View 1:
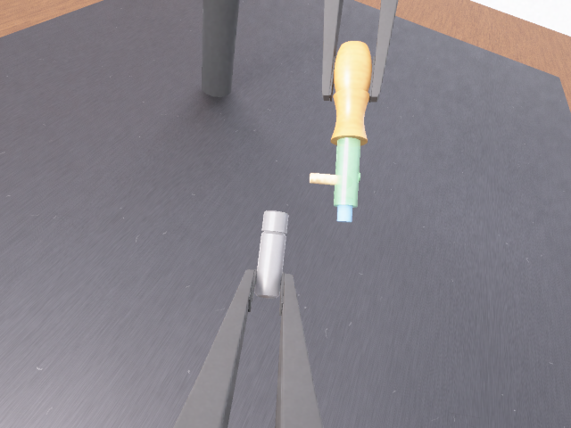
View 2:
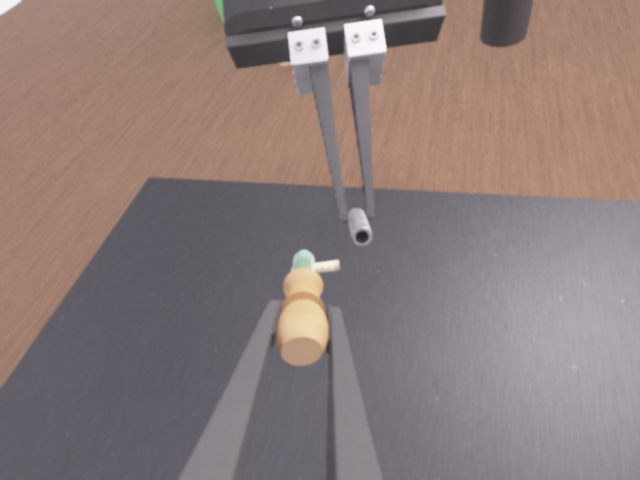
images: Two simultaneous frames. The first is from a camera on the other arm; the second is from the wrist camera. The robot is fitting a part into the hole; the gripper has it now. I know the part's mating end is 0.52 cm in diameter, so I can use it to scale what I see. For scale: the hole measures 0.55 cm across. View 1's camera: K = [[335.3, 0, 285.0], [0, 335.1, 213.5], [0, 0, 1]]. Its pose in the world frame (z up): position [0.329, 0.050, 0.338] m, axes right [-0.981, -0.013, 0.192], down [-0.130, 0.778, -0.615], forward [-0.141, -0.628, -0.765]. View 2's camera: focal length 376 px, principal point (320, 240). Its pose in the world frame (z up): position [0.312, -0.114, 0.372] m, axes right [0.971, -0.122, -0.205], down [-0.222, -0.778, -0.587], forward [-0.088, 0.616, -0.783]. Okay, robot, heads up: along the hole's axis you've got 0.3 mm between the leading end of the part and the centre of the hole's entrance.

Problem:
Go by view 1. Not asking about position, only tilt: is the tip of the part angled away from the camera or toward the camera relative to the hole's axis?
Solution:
away

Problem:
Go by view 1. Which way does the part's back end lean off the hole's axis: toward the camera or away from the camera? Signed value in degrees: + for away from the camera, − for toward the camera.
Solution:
-3

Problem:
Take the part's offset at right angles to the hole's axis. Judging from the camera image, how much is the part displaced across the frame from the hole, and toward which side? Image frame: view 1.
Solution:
24 mm toward the right

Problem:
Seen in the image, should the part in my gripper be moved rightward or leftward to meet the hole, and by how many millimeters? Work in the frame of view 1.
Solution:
Leftward, 24 mm

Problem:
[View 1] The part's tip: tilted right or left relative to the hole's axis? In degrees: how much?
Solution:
right, 2°

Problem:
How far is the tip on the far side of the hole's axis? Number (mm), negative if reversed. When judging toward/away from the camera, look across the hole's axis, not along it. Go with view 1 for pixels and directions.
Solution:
8

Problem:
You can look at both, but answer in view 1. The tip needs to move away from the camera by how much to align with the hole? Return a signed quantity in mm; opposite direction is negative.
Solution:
-8
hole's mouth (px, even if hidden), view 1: (276, 212)
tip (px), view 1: (344, 221)
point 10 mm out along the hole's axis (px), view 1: (279, 184)
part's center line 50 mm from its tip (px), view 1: (351, 87)
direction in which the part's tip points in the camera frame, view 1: [-0.07, 0.99, -0.10]
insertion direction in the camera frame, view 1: [-0.11, 0.98, -0.14]
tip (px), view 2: (304, 255)
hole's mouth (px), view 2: (362, 237)
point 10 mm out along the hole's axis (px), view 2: (364, 246)
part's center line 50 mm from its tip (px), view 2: (302, 318)
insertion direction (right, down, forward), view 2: [0.00, -0.36, 0.93]
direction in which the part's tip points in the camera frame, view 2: [-0.03, -0.32, 0.95]
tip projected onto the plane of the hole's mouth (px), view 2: (304, 255)
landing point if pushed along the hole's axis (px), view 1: (344, 222)
